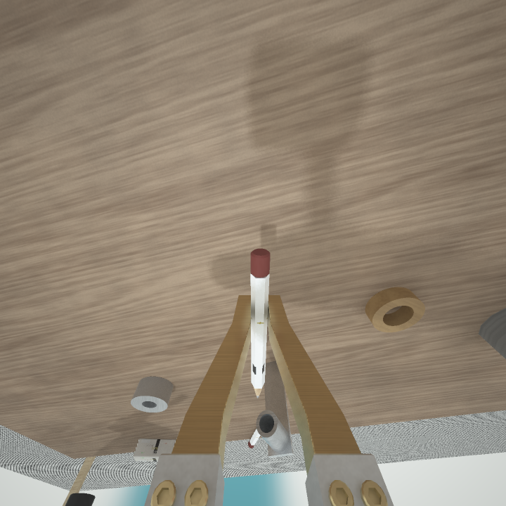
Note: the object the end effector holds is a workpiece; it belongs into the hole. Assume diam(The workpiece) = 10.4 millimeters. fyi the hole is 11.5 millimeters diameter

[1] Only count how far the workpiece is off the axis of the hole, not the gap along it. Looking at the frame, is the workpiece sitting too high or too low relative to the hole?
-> Too high

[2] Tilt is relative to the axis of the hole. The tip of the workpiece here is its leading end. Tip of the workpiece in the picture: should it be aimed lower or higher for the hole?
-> higher

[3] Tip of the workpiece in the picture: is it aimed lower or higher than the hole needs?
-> lower

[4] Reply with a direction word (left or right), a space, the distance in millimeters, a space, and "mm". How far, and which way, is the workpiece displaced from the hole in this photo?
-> left 6 mm

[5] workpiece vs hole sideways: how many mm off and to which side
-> 6 mm, left

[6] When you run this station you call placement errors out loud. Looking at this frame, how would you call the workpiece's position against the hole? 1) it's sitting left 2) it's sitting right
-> 1

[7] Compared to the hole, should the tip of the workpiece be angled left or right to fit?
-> Right.

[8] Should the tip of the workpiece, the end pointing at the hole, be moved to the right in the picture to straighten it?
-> Yes

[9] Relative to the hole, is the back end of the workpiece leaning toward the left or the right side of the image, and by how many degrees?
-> Toward the right side, 19.7 degrees
